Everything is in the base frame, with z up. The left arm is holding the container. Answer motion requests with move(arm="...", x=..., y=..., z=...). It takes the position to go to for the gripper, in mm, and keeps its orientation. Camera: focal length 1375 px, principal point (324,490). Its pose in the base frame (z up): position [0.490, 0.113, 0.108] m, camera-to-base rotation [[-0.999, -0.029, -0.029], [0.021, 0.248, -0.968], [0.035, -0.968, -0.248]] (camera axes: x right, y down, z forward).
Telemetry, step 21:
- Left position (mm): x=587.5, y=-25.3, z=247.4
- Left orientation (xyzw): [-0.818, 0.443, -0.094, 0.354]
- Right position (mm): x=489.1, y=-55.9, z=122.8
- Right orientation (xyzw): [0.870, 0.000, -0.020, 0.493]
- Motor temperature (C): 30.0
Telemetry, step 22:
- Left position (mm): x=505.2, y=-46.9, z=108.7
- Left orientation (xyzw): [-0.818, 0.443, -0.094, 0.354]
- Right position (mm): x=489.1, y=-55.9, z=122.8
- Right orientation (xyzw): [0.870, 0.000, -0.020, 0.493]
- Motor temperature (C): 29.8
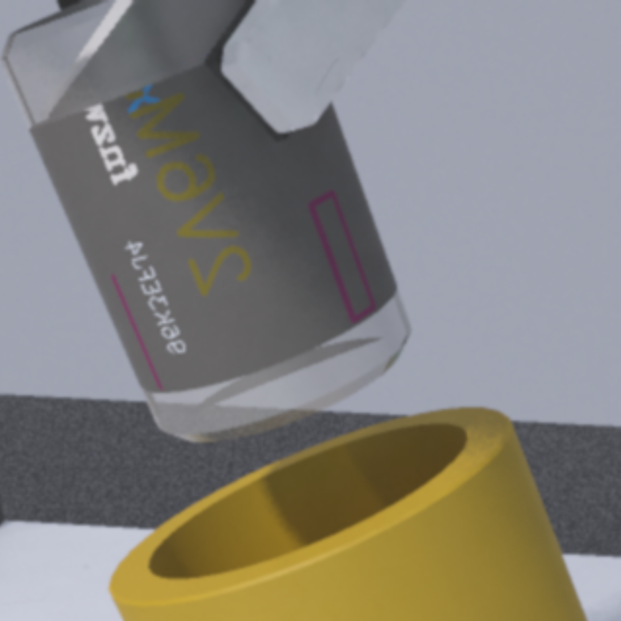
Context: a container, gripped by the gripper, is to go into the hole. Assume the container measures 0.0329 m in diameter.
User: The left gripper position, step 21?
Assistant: x=587.5, y=-25.3, z=247.4
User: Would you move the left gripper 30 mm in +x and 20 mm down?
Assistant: move(arm="left", x=535.2, y=-46.9, z=88.7)
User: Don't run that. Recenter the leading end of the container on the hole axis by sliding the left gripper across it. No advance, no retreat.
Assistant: move(arm="left", x=508.2, y=-46.8, z=107.3)
